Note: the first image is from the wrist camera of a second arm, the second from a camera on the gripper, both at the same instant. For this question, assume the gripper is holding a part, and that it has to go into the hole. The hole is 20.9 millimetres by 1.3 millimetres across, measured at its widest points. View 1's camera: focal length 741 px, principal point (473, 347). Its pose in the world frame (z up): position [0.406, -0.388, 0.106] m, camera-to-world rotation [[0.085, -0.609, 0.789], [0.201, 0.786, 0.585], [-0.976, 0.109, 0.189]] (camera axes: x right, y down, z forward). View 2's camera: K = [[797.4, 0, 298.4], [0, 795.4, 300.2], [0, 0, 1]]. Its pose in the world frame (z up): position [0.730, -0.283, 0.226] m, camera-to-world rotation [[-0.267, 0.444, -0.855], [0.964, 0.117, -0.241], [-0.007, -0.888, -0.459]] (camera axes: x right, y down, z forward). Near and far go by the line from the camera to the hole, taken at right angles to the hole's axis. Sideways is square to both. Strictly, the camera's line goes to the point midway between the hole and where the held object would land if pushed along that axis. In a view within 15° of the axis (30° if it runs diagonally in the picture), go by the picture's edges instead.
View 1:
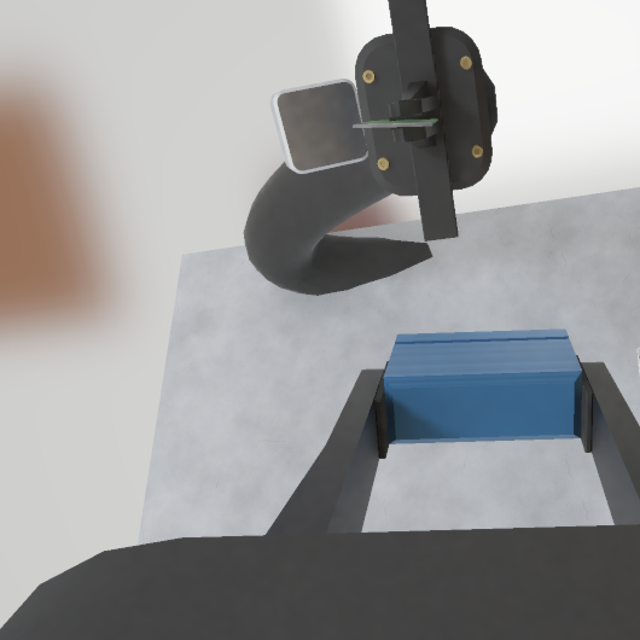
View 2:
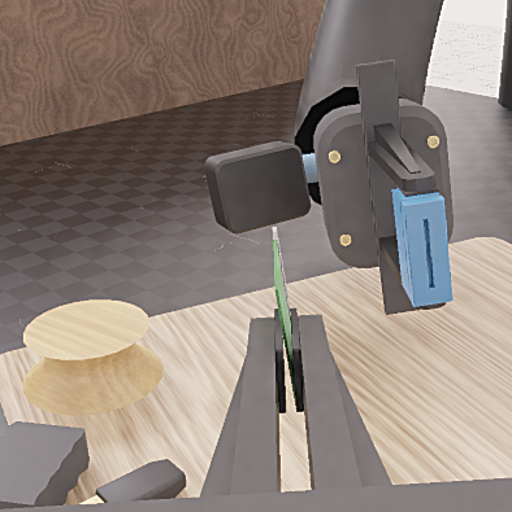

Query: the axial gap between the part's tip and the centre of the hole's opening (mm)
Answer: 68.8 mm
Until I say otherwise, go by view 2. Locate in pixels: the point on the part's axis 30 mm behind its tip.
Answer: (286, 329)
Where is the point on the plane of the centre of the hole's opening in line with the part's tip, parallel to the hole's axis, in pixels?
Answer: (278, 203)
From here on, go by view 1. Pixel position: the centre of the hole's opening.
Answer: (482, 360)
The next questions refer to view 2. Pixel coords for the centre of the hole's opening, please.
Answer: (428, 254)
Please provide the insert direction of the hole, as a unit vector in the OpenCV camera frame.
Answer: [-0.04, -0.33, 0.94]
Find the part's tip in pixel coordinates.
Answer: (282, 275)
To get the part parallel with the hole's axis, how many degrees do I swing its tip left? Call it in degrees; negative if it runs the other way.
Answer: 0
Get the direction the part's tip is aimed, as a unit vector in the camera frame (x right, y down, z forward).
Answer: [-0.04, -0.33, 0.94]
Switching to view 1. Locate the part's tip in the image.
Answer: (391, 125)
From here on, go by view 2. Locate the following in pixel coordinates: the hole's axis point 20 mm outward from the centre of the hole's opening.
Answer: (443, 274)
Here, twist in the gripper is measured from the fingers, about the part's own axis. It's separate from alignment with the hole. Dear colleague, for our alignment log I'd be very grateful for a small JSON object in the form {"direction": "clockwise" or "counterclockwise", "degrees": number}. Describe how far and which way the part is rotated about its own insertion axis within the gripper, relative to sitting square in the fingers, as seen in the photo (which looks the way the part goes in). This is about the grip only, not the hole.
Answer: {"direction": "counterclockwise", "degrees": 6}
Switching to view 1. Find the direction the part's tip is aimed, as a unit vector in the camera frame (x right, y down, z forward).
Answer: [0.00, 0.32, -0.95]
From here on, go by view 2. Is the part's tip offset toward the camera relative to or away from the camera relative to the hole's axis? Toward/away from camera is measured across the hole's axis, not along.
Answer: toward
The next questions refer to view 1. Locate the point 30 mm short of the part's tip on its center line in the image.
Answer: (402, 121)
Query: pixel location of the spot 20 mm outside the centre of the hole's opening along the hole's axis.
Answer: (481, 328)
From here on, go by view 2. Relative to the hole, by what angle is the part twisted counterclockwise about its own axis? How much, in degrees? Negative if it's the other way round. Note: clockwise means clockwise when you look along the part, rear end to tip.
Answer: 1
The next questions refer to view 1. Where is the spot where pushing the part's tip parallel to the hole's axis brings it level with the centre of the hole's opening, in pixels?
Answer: (349, 141)
